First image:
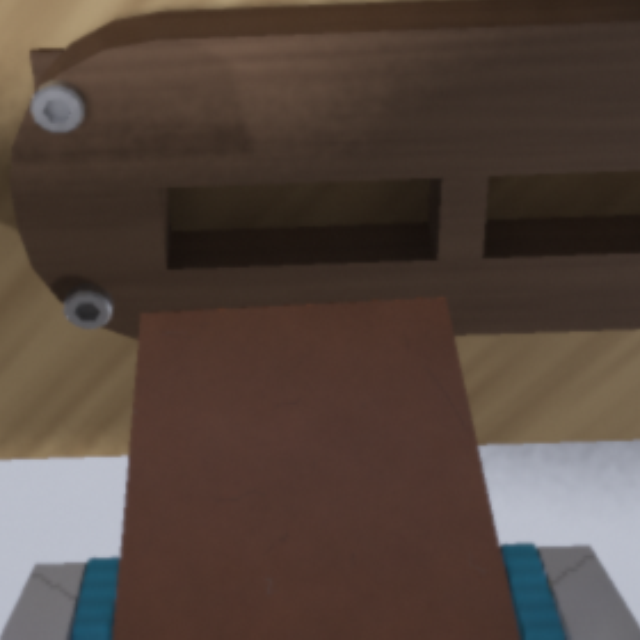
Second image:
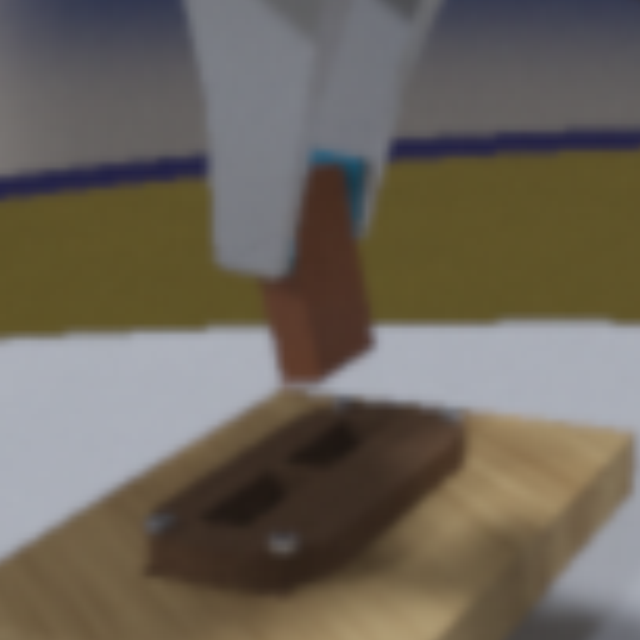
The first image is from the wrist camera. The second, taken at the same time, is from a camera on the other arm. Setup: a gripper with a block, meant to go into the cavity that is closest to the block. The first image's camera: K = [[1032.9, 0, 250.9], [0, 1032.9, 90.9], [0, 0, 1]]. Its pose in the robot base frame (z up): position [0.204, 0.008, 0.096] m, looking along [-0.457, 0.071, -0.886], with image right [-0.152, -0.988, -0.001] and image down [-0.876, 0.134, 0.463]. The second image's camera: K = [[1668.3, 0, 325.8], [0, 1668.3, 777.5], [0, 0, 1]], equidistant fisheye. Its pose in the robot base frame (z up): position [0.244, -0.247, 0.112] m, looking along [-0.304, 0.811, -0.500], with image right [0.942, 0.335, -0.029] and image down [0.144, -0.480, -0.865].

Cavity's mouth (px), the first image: [300, 224]
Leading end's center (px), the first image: [294, 334]
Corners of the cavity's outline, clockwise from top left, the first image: [158, 188], [441, 177], [437, 260], [166, 269]
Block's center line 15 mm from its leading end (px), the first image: [305, 510]
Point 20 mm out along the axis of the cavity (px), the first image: [312, 383]
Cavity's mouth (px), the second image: [336, 443]
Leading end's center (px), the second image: [330, 367]
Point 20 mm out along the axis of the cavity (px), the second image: [332, 332]
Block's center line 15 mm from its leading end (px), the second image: [314, 283]
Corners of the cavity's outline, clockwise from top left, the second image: [280, 462], [343, 419], [388, 425], [328, 468]
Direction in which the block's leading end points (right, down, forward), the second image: [0.19, 0.88, 0.43]
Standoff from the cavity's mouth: 13 mm
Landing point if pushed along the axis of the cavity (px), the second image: [332, 440]
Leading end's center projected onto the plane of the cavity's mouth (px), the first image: [289, 235]
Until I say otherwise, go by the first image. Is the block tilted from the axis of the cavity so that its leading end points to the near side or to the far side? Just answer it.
Near side
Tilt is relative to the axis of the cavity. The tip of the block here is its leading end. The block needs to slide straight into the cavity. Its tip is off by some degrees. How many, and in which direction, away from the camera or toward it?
10 degrees, toward the camera.
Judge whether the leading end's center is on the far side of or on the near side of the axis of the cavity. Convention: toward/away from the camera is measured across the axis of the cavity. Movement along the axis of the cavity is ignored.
Far side
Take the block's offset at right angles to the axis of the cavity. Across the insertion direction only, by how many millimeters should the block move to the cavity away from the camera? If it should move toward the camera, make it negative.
-1 mm
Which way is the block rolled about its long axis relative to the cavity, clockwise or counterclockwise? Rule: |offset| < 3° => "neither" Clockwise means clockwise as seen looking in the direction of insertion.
neither
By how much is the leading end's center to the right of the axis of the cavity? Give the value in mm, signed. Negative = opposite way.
-1
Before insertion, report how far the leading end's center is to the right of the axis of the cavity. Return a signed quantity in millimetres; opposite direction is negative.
-1
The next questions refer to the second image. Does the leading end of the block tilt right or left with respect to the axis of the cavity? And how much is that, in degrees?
Right, 9°
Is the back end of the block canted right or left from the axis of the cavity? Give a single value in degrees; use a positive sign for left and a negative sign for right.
9
